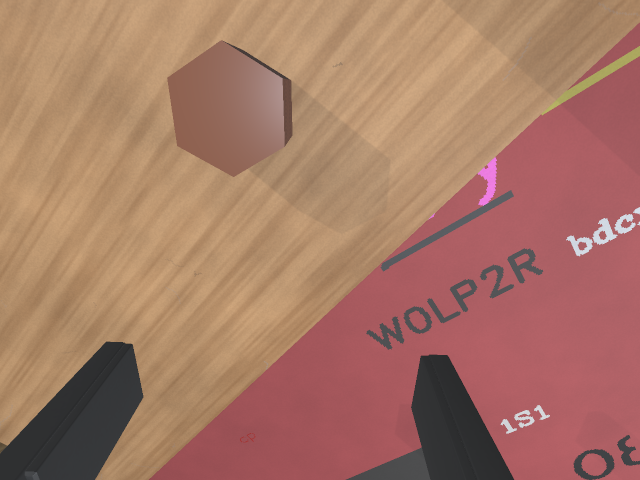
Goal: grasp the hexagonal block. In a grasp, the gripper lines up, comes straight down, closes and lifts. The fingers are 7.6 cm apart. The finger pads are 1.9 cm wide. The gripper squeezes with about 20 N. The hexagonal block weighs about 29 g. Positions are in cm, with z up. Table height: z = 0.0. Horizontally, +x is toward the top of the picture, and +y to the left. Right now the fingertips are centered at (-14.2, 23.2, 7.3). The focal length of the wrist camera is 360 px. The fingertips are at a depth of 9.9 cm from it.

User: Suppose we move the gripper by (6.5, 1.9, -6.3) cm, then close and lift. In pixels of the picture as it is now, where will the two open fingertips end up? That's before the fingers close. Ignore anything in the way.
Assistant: (136, 107) and (343, 116)

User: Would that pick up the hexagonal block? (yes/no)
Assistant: yes

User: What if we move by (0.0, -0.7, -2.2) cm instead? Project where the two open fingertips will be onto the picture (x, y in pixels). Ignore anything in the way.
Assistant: (193, 322) and (422, 331)

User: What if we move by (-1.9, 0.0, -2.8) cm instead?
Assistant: (185, 355) and (392, 363)

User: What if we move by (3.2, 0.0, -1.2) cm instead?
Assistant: (136, 247) and (417, 258)
